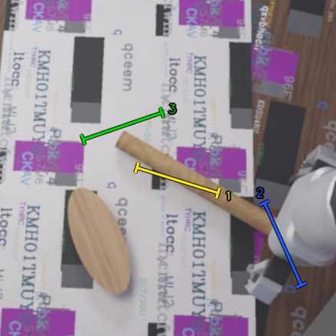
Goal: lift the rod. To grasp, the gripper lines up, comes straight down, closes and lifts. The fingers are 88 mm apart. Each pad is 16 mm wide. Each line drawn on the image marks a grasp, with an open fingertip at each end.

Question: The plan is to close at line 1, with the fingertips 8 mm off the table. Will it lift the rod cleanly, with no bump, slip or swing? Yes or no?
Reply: No
